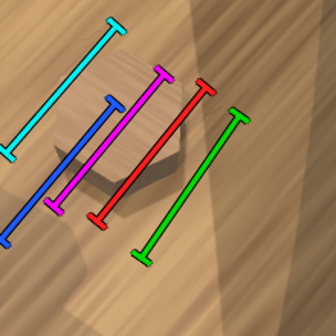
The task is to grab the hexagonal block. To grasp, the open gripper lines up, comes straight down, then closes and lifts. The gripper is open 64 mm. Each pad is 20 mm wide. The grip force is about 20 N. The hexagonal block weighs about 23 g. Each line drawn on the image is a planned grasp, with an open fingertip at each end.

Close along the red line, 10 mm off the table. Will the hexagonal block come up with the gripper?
Yes.
